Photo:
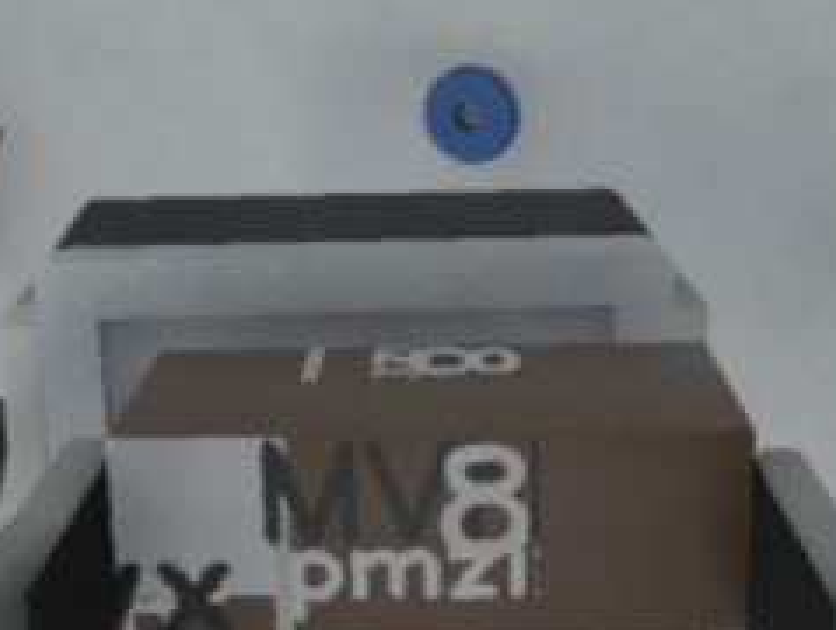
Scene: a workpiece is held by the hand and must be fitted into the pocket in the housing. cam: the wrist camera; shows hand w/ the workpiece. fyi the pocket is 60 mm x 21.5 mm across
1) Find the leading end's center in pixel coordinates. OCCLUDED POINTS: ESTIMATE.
(433, 433)

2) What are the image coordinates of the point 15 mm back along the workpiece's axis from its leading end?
(432, 492)

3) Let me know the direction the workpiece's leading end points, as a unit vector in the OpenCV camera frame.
[0.00, -0.25, 0.97]

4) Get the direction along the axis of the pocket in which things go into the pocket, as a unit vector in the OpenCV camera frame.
[-0.07, -0.28, 0.96]

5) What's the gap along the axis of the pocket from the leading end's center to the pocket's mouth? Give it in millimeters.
11.5 mm

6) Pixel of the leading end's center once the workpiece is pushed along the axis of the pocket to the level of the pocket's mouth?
(426, 392)

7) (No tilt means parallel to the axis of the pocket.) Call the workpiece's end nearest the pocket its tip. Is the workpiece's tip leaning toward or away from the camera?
It's leaning away from the camera.

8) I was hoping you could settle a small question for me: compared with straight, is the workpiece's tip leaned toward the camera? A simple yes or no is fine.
No

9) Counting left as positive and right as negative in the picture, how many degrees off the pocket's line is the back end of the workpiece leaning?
4°

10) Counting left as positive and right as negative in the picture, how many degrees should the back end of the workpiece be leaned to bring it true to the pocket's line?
-4°

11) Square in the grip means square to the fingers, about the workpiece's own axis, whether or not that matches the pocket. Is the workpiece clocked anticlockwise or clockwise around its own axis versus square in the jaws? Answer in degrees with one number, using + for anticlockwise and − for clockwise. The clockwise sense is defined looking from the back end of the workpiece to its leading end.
2

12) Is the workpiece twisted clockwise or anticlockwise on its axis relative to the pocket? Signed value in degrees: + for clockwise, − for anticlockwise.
-1
